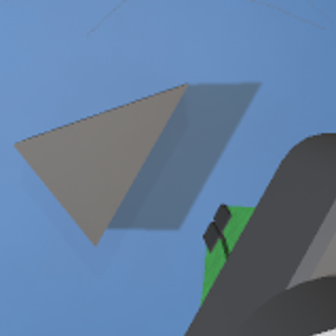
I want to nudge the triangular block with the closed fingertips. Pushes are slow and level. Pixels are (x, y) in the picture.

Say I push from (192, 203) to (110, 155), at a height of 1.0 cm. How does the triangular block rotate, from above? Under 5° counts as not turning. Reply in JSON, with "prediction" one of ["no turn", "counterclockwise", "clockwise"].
{"prediction": "no turn"}
